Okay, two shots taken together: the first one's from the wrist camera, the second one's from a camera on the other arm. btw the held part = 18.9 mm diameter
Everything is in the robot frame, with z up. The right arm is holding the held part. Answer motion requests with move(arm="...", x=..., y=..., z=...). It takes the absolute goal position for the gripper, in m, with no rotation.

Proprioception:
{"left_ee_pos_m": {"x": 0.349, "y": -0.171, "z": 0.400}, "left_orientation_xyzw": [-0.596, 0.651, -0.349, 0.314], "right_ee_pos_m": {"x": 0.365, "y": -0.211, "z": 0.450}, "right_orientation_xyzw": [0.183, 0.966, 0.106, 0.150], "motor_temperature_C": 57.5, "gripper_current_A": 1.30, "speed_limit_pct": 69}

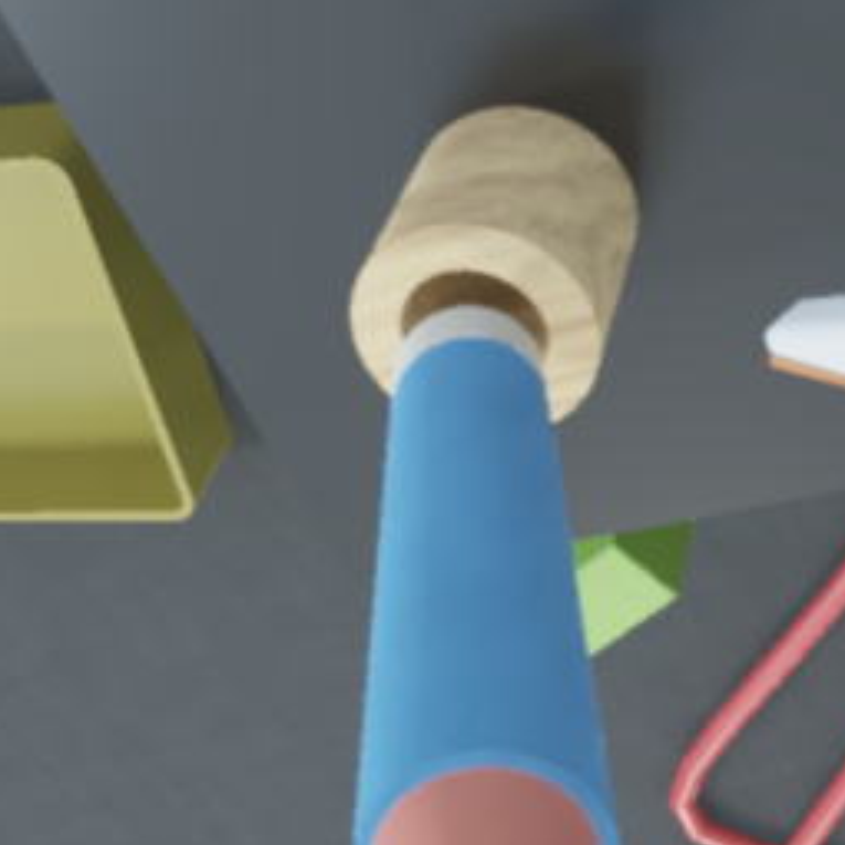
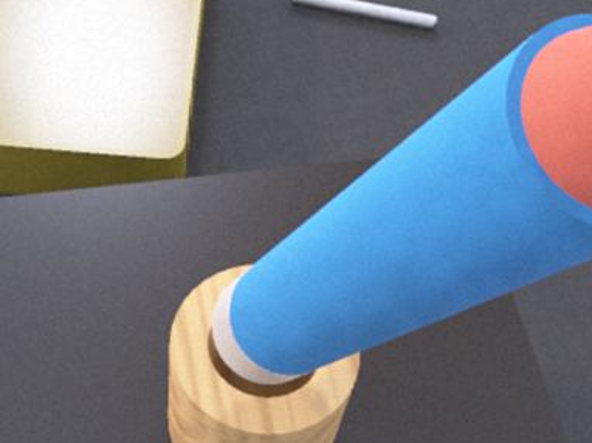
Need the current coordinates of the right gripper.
{"x": 0.365, "y": -0.211, "z": 0.450}
